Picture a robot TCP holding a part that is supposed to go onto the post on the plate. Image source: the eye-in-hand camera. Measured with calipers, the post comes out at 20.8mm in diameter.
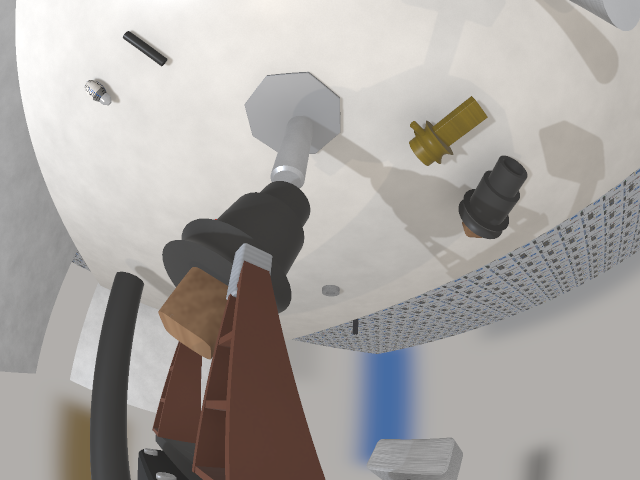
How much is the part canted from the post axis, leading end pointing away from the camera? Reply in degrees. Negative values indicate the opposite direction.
11

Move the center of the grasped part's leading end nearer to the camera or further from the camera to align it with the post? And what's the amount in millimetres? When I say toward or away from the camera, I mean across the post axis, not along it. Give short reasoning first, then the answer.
Leading end at [285, 204], post at [286, 181]
Gap along the axis ≈ 17.7 mm
Pushed straight on, it lands at [290, 183]
Its miss has a component of 1.3 px further from the camera
Scale that way ≈ 1.21 px/mm
Offset = 1.3 / 1.21 = 1.1 mm
Final answer: nearer, 1.1 mm

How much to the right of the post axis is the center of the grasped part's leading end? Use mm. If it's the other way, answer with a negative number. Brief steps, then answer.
Leading end at [285, 204], post at [286, 181]
Gap along the axis ≈ 17.7 mm
Pushed straight on, it lands at [290, 183]
Its miss has a component of 3.5 px to the right
Scale that way ≈ 1.67 px/mm
Offset = 3.5 / 1.67 = 2.1 mm
Final answer: 2.1

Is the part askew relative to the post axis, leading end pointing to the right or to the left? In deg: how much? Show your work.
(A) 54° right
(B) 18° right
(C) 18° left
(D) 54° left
Leading end at [285, 204]
50 mm back along its center line: [236, 266]
If it were straight, that would be at [269, 288]
The difference has a component of 35.0 px to the left
At about 2.3 px/mm, that's 35.0 / 2.3 = 15.2 mm
Its tail end leans asin(15.2 / 50) = 18° that way, so its leading end points to the right
Final answer: B
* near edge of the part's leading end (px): [291, 183]
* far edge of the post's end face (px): [284, 190]
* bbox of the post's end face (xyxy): [273, 170, 300, 191]
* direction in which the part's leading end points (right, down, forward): [0.31, -0.61, 0.73]
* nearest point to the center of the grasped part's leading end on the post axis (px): [281, 202]
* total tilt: 21°
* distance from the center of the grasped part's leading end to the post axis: 2.4 mm
